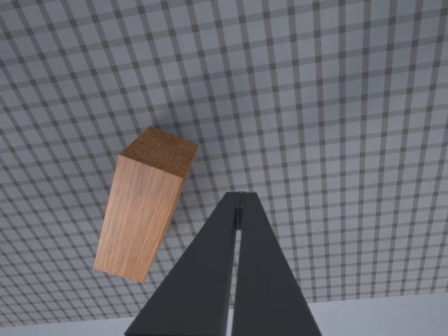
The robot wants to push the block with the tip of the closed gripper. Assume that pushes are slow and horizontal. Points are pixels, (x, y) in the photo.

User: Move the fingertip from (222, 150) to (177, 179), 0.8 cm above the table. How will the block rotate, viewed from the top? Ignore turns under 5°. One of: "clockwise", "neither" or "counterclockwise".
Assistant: counterclockwise
